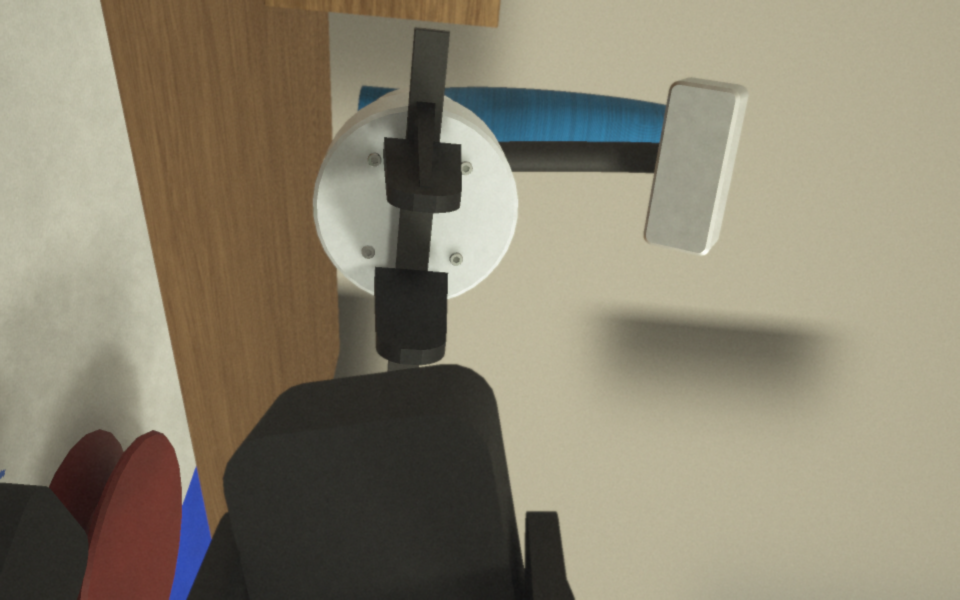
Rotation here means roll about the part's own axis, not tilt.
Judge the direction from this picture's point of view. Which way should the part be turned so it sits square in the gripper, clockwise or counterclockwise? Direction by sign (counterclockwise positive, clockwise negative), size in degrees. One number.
-9
